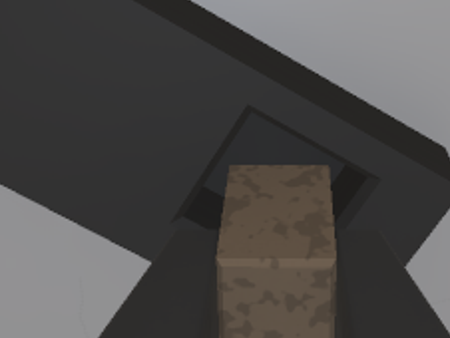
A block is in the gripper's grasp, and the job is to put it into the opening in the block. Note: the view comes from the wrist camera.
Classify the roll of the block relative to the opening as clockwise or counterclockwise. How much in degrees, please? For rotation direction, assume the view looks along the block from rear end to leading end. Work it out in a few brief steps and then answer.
Across its leading end, its midline runs from (235, 203) to (323, 204)
Matched to the opening, that would run from (241, 184) to (316, 223)
So it's rolled about 32° counterclockwise
Answer: counterclockwise, 32°

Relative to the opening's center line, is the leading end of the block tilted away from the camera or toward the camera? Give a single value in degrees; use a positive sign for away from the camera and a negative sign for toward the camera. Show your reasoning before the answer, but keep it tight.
If it were straight, the block would be seen about 32° from end-on
It's seen about 36° from end-on
Its rear end leans 36 - 32 = 4° away from the camera, so its leading end points toward the camera
Answer: -4

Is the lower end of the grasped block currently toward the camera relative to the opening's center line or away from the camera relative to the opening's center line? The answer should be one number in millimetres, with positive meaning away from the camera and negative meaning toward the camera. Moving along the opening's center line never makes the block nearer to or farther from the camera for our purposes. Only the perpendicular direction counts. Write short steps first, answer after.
Leading end at (279, 203), opening at (274, 201)
Gap along the axis ≈ 2.9 mm
Pushed straight in, it lands at (279, 194)
Its miss has a component of 7.2 px toward the camera
Scale that way ≈ 5.05 px/mm
Offset = 7.2 / 5.05 = 1.4 mm
Answer: -1.4
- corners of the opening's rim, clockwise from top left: (251, 116), (368, 182), (296, 282), (181, 221)
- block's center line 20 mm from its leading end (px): (277, 288)
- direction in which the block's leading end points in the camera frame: [0.01, -0.34, 0.94]
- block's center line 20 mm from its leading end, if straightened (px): (278, 279)
